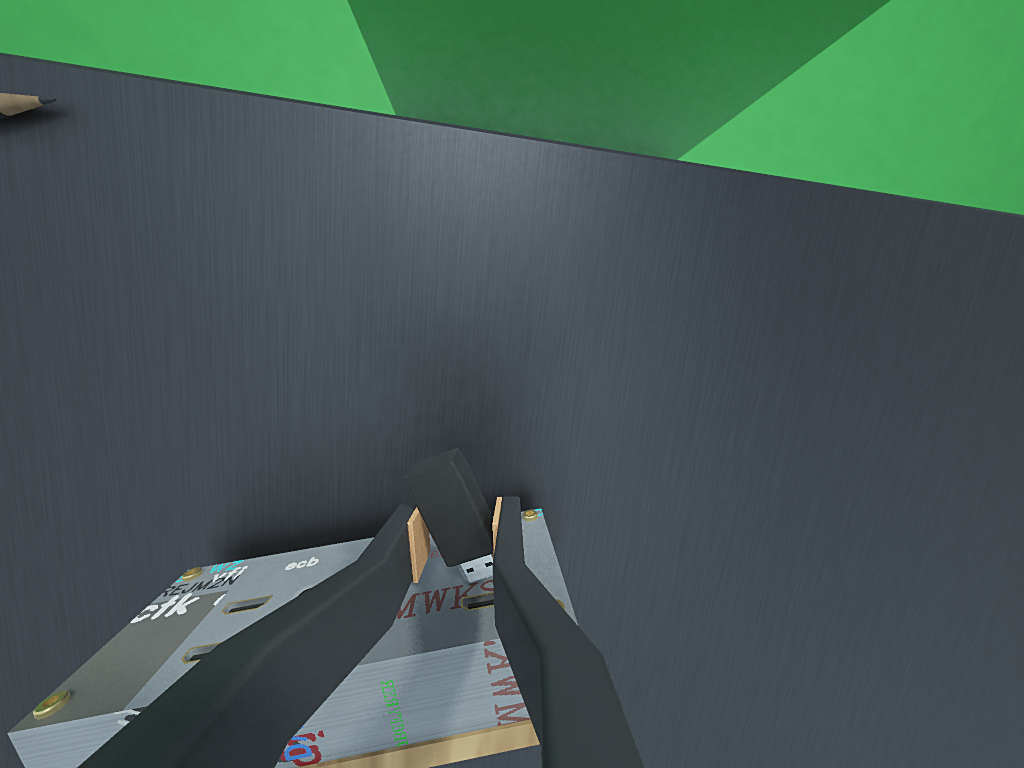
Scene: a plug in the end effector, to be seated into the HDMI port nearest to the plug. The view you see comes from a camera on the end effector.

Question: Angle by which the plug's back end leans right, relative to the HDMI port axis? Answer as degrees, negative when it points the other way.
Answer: -14

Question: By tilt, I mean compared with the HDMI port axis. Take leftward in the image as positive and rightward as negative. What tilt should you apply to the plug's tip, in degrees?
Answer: 14°
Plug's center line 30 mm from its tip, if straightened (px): [470, 484]
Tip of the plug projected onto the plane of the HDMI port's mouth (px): [490, 599]
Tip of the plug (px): [485, 573]
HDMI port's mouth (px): [485, 600]
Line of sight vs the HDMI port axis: 50 deg

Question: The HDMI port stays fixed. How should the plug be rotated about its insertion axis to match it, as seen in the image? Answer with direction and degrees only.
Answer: counterclockwise 8 degrees

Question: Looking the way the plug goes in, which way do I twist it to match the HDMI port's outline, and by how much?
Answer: Counterclockwise, 8°
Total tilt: 14 deg
